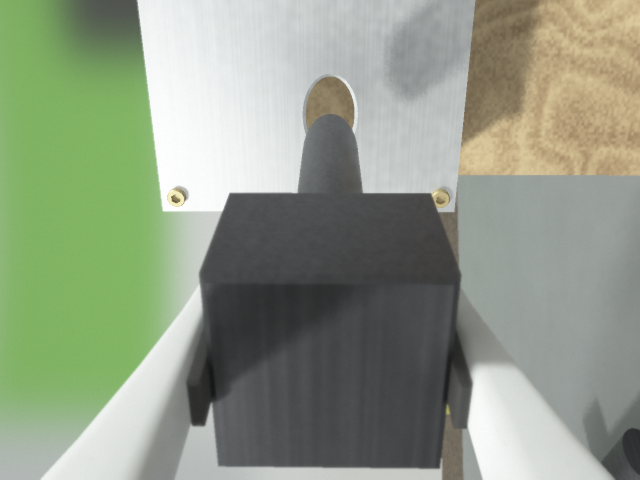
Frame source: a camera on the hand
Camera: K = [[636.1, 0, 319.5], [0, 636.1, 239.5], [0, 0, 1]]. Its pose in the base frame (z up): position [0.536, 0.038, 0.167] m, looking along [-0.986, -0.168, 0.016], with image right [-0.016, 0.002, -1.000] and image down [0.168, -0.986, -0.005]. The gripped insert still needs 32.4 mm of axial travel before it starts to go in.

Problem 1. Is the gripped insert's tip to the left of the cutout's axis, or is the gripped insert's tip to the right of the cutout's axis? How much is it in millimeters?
right, 0.1 mm
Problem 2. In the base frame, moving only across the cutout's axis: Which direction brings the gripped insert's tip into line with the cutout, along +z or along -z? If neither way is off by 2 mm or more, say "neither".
neither
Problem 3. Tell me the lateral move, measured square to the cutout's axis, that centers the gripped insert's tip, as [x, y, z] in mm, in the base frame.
[0.9, 3.1, 0.1]
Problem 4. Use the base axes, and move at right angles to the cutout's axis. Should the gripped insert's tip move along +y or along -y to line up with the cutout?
+y
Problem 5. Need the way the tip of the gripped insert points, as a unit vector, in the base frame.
[-0.96, 0.29, 0.00]
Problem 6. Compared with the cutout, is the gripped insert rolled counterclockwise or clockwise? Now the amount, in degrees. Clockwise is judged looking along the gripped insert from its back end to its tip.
0.0°
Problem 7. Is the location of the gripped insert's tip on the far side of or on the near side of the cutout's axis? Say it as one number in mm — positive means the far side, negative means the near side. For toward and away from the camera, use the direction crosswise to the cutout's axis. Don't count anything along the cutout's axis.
3.2
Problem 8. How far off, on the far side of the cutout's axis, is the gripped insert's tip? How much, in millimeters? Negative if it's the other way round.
3.2
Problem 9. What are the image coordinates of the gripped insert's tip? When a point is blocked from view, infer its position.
(330,157)
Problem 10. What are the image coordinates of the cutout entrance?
(330,115)
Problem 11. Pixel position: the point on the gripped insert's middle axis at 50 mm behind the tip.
(329,232)
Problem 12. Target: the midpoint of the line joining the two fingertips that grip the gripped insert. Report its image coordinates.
(329,283)
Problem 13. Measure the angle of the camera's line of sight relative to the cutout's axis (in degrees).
15.3°
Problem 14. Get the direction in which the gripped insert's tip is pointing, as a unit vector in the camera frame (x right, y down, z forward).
[0.02, -0.44, 0.90]
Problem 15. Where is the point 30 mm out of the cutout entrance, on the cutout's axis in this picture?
(330,143)
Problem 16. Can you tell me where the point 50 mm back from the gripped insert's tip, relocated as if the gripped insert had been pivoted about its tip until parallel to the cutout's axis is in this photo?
(329,232)
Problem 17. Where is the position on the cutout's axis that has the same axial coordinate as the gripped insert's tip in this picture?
(329,146)
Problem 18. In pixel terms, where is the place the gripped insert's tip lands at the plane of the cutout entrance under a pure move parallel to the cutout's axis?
(330,125)
